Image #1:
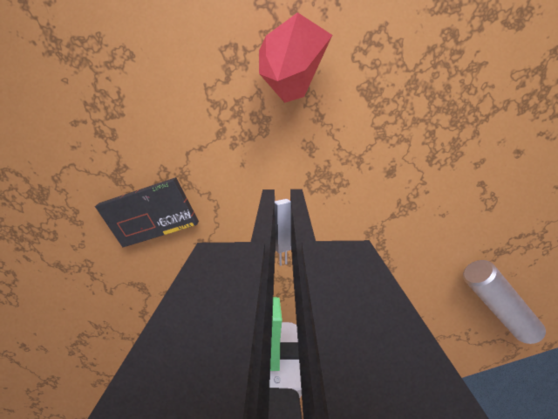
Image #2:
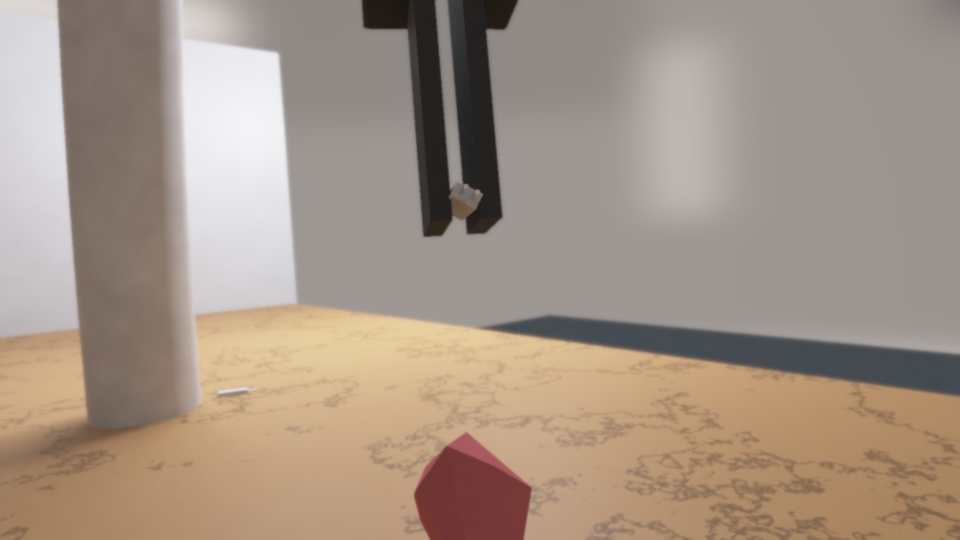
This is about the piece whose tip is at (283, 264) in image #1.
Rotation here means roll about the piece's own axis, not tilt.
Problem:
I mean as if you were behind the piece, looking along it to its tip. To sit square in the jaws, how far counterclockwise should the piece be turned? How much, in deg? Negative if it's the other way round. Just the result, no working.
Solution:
-29
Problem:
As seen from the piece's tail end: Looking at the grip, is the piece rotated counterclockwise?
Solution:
Yes
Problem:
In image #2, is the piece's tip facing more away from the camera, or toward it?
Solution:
Toward
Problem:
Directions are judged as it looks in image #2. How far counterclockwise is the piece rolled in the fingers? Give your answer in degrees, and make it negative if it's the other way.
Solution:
-29
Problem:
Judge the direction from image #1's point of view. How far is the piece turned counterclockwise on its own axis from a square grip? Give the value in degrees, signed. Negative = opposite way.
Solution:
29
